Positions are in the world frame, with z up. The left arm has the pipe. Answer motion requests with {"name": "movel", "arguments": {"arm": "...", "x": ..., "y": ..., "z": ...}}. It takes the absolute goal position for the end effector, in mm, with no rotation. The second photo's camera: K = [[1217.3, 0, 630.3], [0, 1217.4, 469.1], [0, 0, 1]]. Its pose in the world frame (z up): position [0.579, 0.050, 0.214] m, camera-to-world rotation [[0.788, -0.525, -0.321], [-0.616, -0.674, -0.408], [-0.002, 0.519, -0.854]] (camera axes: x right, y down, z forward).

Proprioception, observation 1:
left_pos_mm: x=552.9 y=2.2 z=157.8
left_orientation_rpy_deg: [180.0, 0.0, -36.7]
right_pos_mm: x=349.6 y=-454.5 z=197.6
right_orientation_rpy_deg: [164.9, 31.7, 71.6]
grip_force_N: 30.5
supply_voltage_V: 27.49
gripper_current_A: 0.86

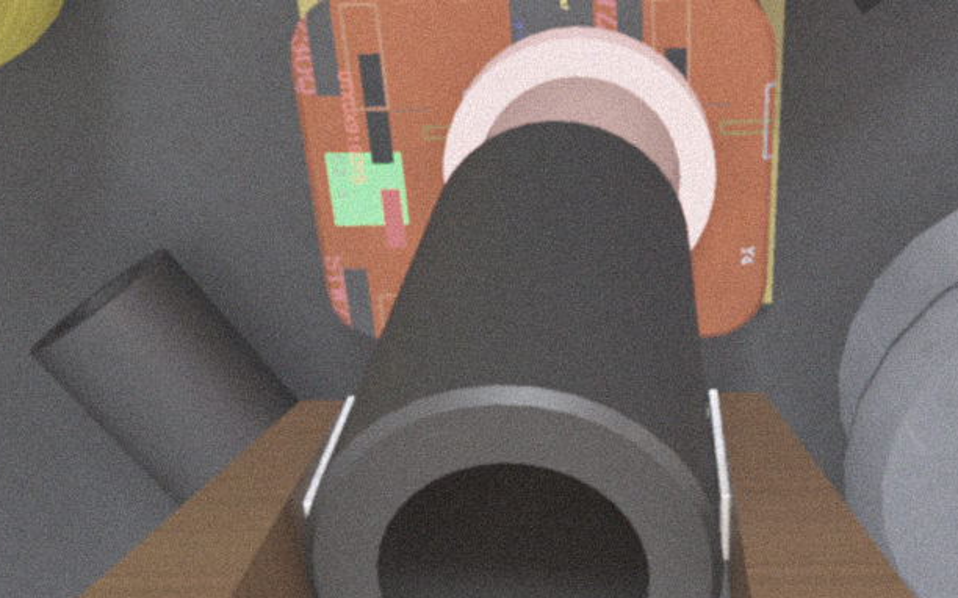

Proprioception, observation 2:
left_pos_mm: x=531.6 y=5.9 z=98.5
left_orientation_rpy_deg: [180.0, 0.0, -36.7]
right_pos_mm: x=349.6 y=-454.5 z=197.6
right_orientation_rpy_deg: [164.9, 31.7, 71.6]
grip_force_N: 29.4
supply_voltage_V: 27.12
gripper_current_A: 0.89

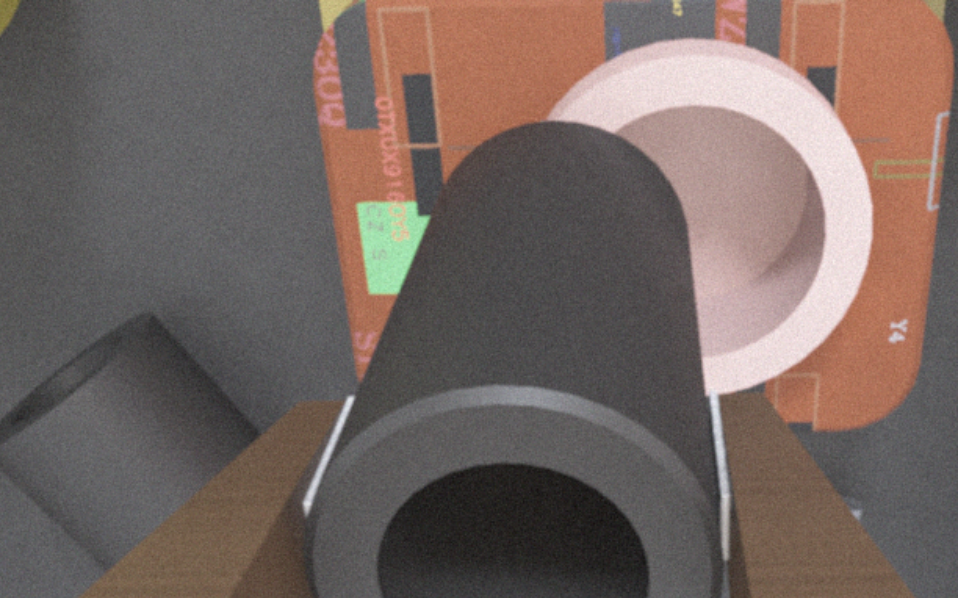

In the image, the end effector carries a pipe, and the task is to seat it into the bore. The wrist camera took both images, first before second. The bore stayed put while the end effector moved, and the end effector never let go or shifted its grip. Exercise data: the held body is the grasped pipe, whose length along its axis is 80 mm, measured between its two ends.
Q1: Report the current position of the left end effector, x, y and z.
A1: x=531.6 y=5.9 z=98.5
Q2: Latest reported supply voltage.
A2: 27.12 V
